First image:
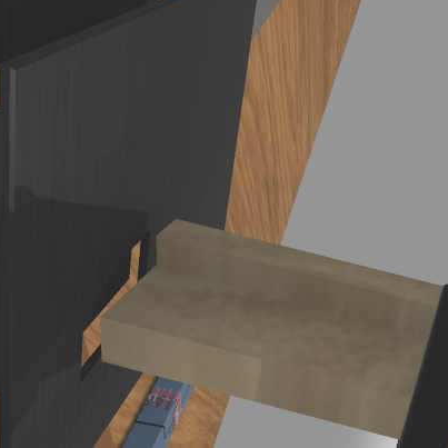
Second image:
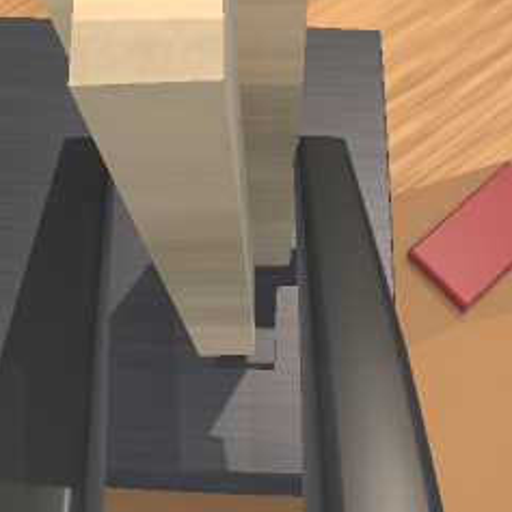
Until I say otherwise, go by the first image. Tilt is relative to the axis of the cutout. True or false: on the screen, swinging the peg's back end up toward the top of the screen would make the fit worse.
False
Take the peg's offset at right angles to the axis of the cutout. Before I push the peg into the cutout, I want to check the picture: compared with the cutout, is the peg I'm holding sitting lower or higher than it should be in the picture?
higher
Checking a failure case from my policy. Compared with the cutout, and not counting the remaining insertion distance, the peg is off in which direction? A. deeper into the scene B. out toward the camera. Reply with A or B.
B
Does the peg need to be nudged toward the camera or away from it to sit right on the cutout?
Away from it
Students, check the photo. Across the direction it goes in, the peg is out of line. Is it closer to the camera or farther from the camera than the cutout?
Closer
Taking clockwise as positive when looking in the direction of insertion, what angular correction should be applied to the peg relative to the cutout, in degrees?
3°
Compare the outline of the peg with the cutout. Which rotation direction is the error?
Counterclockwise
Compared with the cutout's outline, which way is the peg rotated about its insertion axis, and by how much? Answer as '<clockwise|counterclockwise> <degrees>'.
counterclockwise 3
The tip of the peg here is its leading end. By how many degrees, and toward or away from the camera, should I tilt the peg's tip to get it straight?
9 degrees, toward the camera.
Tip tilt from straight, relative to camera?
9° away from the camera.
